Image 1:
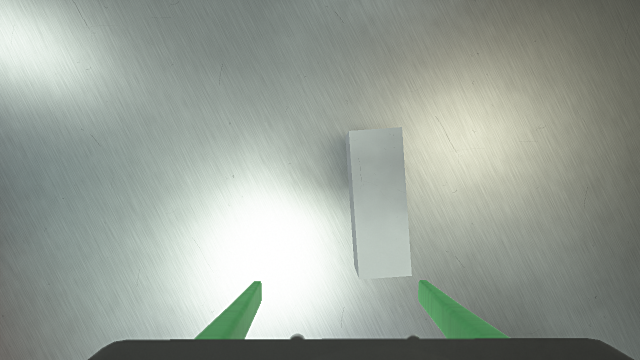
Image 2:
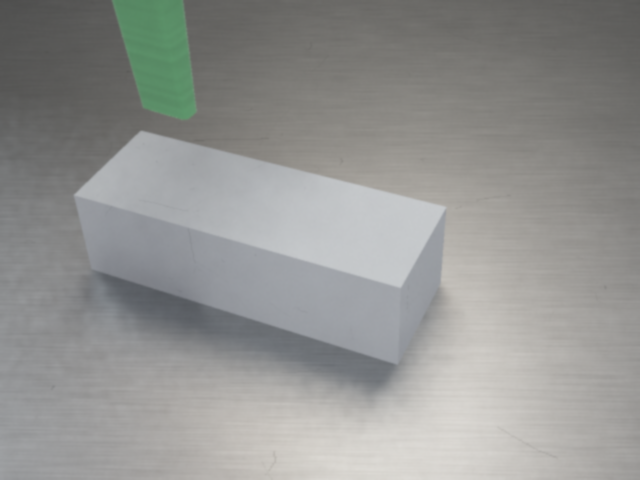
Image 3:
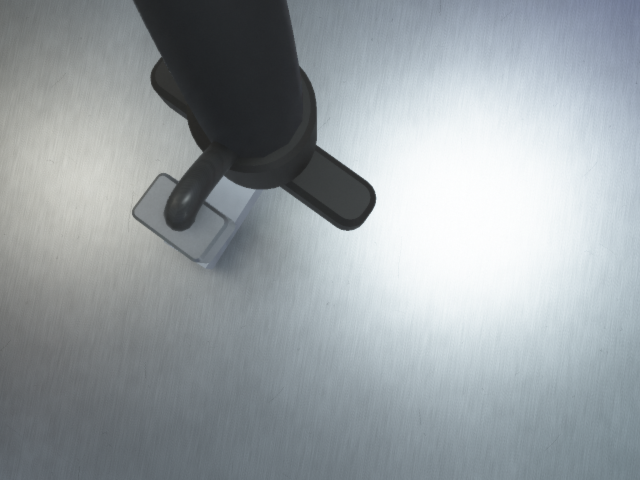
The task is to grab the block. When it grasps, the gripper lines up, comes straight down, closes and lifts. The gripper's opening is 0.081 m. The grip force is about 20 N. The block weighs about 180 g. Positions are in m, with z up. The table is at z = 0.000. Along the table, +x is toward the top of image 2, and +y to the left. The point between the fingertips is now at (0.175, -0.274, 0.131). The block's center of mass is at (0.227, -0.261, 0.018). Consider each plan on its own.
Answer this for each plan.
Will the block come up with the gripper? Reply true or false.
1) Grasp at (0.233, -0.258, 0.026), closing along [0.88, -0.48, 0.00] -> true
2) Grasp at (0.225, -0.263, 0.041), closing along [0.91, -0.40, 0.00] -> false
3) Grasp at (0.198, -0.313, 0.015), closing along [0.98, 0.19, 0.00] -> false
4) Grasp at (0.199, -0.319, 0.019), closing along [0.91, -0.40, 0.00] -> true
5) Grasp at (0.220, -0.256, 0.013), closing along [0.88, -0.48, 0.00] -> true
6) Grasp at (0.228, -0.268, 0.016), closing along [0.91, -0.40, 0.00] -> true
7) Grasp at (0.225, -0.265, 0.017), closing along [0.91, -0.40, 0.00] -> true
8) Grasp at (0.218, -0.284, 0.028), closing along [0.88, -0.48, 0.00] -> true
